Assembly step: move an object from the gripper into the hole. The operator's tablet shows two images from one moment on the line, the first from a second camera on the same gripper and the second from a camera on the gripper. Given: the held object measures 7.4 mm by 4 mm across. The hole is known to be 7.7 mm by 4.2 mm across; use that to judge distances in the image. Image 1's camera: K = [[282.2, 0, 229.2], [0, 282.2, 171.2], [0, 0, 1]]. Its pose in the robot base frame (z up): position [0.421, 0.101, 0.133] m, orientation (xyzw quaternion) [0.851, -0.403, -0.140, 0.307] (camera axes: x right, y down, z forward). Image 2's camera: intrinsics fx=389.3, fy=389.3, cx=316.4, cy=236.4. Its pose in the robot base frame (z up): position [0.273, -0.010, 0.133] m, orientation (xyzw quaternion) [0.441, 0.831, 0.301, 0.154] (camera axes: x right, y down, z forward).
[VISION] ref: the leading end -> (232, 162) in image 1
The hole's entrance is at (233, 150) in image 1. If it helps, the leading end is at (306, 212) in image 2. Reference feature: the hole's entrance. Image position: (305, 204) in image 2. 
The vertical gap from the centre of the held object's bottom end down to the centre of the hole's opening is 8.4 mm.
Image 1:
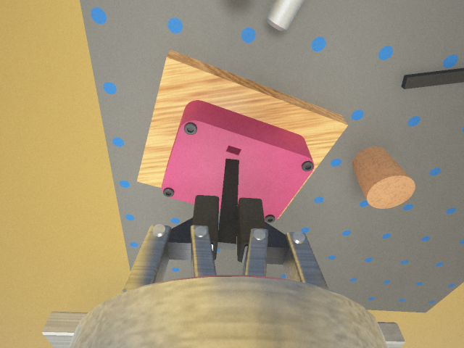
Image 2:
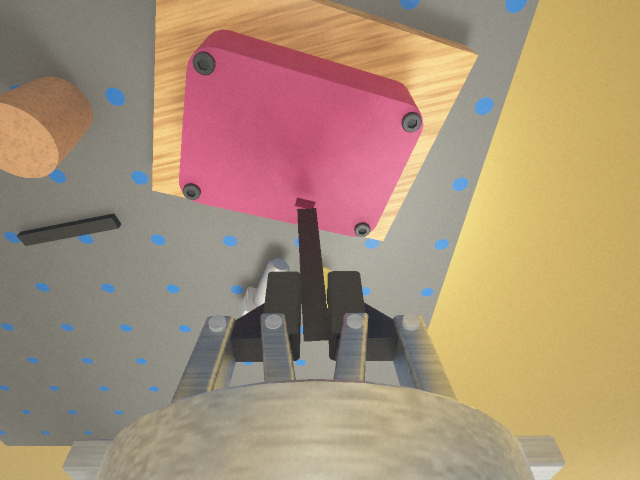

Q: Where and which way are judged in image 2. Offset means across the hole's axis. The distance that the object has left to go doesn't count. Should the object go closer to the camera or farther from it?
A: Farther
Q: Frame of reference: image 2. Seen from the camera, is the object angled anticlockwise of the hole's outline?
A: Yes
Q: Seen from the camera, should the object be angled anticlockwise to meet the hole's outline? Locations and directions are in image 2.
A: No
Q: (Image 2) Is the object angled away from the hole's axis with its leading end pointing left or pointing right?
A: Left
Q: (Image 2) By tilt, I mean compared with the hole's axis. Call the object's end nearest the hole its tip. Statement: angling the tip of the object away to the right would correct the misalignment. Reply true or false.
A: true
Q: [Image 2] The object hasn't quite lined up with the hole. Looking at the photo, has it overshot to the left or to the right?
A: It has overshot to the right.
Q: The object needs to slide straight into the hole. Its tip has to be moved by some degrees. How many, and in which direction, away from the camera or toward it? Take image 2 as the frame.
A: 2 degrees, away from the camera.
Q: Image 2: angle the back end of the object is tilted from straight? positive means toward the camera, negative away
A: -2°
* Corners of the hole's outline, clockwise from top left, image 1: (228, 145), (241, 149), (238, 155), (226, 151)
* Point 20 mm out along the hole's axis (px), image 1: (234, 172)
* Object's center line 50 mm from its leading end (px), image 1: (227, 232)
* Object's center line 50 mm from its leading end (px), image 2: (314, 316)
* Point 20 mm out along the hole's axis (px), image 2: (304, 234)
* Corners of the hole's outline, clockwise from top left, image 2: (297, 198), (315, 202), (312, 210), (294, 206)
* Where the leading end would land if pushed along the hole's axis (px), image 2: (307, 200)
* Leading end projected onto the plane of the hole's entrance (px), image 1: (231, 153)
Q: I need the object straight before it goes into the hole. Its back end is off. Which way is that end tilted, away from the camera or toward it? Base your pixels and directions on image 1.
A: Toward the camera.
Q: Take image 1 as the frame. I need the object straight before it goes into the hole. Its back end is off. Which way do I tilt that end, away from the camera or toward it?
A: Away from the camera.
